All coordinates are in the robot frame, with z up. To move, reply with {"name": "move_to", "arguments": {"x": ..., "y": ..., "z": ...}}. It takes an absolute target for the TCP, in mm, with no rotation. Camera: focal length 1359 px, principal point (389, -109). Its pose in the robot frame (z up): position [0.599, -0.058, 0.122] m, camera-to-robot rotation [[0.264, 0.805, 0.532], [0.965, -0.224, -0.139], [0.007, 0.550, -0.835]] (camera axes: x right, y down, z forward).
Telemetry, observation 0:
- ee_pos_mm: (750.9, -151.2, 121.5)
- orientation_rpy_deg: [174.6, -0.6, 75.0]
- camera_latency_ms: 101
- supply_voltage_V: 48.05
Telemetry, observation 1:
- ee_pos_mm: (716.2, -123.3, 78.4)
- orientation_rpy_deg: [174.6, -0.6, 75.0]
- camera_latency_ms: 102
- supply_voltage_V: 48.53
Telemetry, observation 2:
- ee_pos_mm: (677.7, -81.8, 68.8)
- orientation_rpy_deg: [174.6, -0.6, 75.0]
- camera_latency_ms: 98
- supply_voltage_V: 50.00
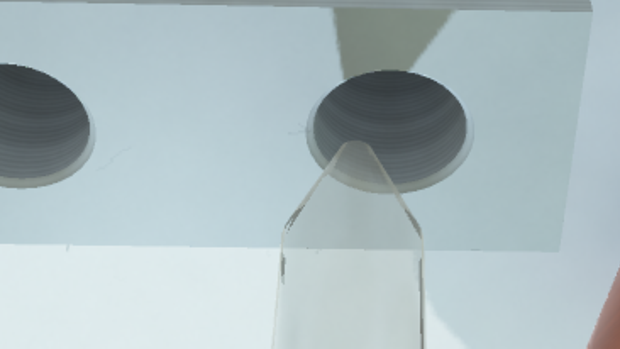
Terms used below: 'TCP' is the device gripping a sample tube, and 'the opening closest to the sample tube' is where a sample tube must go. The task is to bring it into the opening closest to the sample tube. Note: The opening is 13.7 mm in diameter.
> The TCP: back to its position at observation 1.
{"name": "move_to", "arguments": {"x": 716.2, "y": -123.3, "z": 78.4}}
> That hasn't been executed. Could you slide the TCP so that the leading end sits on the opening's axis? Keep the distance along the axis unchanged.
{"name": "move_to", "arguments": {"x": 678.6, "y": -78.9, "z": 68.8}}
